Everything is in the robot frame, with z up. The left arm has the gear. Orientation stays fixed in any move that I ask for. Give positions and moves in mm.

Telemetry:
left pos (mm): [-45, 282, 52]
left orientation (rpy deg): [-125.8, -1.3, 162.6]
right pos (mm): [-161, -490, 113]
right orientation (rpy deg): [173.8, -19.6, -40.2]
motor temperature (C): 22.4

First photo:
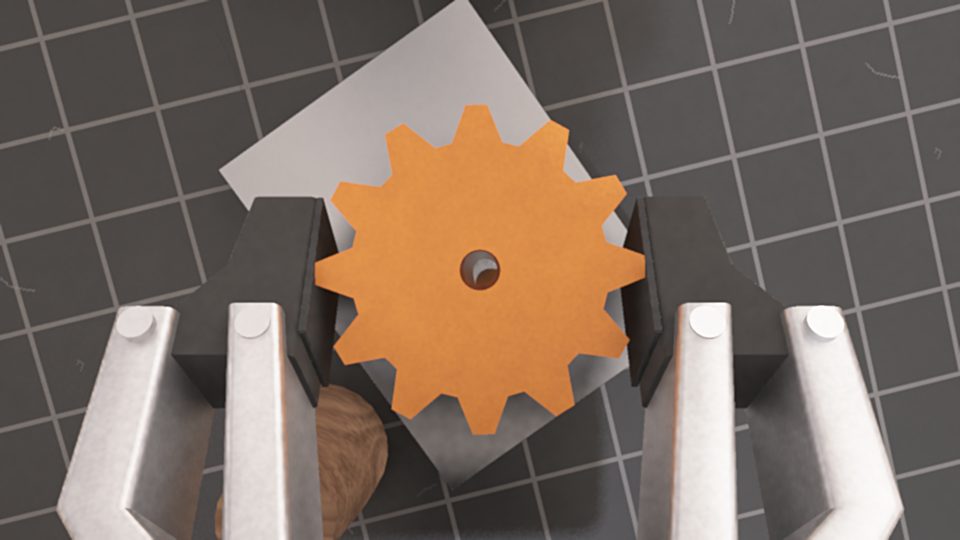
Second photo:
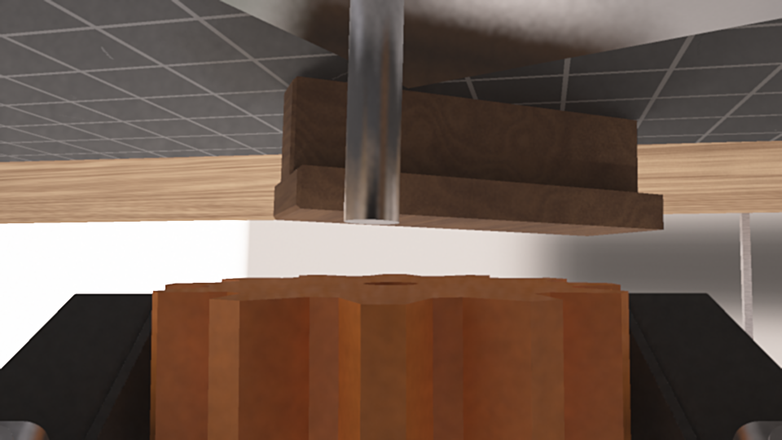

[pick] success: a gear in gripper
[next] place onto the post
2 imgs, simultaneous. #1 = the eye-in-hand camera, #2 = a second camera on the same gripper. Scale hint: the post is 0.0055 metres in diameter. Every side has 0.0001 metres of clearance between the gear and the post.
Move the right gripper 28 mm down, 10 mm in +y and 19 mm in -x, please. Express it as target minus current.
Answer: [-19, 10, -28]

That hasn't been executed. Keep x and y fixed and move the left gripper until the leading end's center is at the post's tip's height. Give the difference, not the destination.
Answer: [0, 0, -6]
